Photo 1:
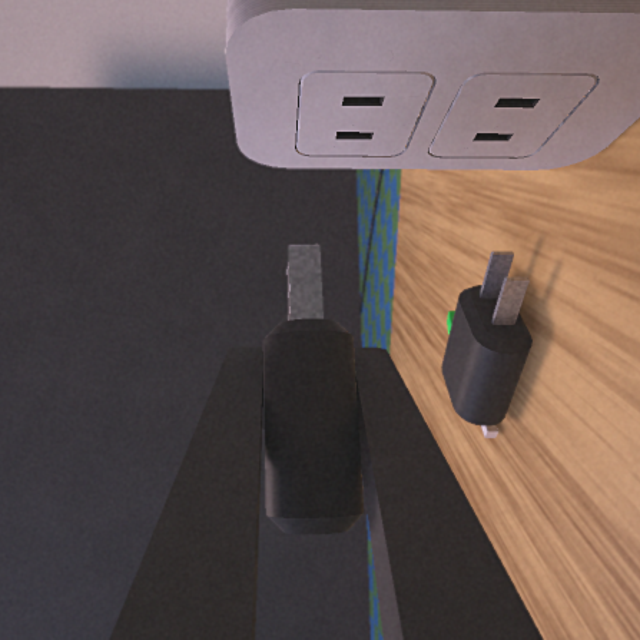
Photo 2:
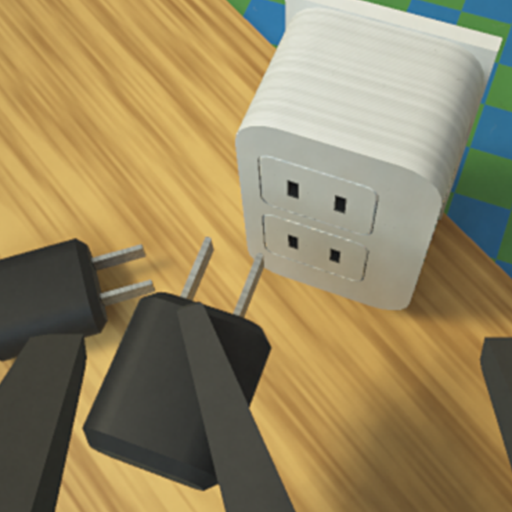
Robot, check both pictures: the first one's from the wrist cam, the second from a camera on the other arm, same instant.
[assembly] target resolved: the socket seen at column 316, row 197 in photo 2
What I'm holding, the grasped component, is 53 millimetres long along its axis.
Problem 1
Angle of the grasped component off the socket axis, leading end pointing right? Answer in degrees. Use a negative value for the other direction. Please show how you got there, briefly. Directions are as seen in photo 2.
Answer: Leading end at [235, 250]
50 mm back along its center line: [151, 454]
If it were straight, that would be at [145, 451]
The difference has a component of 6.5 px right
At about 4.77 px/mm, that's 6.5 / 4.77 = 1.4 mm
Its back end leans asin(1.4 / 50) = 2° that way, so its leading end points left
=> -2
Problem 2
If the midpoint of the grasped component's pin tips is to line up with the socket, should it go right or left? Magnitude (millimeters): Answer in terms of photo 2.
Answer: Right, 12.9 mm
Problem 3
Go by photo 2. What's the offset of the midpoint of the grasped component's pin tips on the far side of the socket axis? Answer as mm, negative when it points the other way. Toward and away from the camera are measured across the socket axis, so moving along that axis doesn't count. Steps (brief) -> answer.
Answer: Photo 2: leading end at [235, 250], socket at [316, 197]
Photo 1: leading end at [302, 256], socket at [358, 119]
Let g be the gap along the axis, d the offset away from photo 2's camera, and s the offset to the right in photo 2
s ≈ -12.9 mm
In photo 2 it looks 18.4 mm out along the axis: 0.88 g + 0.47 d + 0.02 s = 18.4
In photo 1 it looks -12.6 mm across the axis (right is positive): 0.94 d + 0.35 s = -12.6
Solving: g = 25.8 mm, d = -8.6 mm
=> -8.6
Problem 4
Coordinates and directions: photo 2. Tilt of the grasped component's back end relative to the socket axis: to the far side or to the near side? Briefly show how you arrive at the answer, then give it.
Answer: If it were straight, the grasped component would be seen about 67° from end-on
It's seen about 69° from end-on
Its back end leans 69 - 67 = 2° to the far side, so its leading end points to the near side
=> Far side
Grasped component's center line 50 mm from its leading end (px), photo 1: [312, 508]
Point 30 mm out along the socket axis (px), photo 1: [363, 259]
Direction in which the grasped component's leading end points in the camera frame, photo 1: [-0.03, -0.96, 0.27]
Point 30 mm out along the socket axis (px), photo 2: [274, 299]
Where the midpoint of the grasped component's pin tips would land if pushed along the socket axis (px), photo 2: [275, 161]
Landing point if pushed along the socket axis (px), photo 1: [302, 145]
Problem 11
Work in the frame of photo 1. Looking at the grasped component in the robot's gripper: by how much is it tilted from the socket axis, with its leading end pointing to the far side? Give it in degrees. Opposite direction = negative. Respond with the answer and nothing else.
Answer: +1
